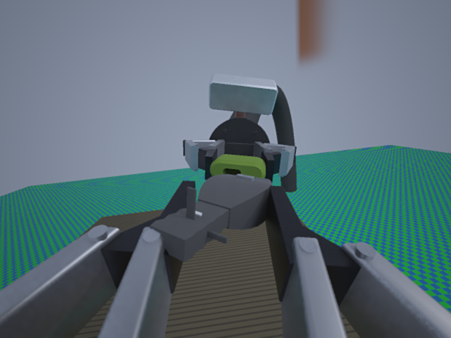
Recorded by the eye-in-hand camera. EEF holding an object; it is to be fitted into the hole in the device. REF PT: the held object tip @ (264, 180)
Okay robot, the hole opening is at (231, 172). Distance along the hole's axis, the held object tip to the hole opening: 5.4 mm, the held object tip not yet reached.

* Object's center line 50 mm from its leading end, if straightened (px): (262, 219)
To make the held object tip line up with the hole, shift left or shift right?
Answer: Left
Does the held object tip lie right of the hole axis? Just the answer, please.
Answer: Yes
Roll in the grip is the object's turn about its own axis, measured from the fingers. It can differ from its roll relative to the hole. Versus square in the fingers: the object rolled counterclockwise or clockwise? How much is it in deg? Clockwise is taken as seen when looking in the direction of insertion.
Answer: Clockwise, 2°
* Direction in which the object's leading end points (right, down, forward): [0.47, -0.13, 0.87]
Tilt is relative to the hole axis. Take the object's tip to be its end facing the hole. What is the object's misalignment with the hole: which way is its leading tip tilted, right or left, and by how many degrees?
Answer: Right, 18 degrees
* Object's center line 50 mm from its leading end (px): (229, 202)
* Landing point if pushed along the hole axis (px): (264, 178)
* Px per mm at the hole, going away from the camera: 1.3
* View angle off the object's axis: 21°
